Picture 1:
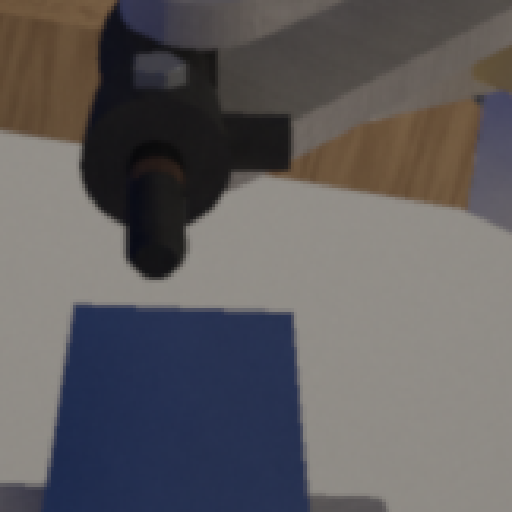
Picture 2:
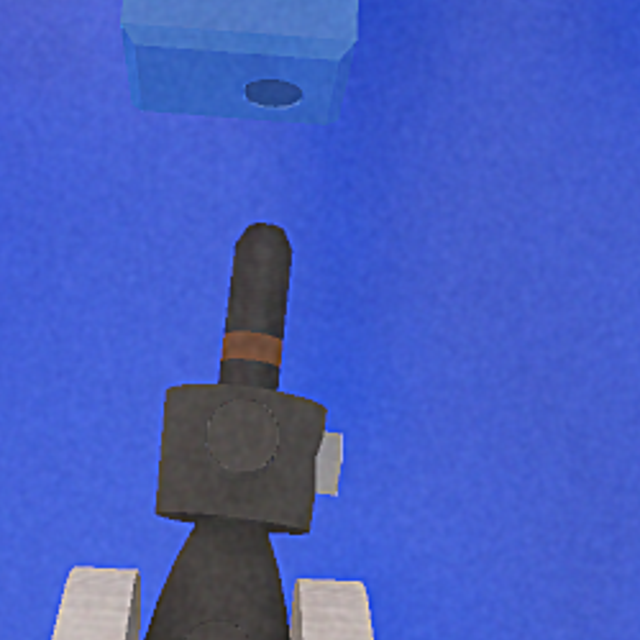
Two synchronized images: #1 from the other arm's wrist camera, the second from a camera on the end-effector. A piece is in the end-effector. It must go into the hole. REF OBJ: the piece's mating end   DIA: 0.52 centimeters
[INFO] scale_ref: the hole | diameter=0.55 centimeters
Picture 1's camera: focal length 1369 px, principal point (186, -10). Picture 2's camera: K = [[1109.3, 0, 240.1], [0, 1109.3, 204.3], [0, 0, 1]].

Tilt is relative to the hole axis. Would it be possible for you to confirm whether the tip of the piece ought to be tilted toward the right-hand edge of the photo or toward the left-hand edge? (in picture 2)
It ought to be tilted toward the left-hand edge.

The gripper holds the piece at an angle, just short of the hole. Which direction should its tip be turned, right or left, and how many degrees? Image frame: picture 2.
Left, 2 degrees

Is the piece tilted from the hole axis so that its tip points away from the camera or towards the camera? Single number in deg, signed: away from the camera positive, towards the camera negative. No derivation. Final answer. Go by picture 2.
-2

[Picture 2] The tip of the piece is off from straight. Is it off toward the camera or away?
toward

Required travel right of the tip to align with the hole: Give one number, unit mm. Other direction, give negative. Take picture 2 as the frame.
-0.3

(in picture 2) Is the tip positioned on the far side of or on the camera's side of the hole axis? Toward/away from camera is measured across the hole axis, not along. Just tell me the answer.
far side

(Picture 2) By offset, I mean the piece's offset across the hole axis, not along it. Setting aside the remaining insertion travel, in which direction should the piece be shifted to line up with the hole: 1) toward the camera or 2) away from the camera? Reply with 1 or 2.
1
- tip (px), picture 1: (155, 262)
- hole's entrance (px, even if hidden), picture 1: (168, 373)
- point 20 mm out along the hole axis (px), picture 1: (175, 217)
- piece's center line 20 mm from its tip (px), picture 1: (155, 143)
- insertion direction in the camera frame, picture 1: [-0.02, 0.41, -0.91]
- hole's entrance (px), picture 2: (272, 94)
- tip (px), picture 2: (265, 229)
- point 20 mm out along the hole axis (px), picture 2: (258, 296)
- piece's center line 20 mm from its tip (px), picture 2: (240, 451)
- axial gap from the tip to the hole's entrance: 13.1 mm
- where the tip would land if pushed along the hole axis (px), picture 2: (274, 102)
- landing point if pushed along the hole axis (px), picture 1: (148, 369)

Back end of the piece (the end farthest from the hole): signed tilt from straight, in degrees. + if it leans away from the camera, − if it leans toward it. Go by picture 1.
2°

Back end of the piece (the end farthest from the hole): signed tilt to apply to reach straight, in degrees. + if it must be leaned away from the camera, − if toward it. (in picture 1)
-2°

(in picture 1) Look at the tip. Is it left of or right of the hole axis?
left

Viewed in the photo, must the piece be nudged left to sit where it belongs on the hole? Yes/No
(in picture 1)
No
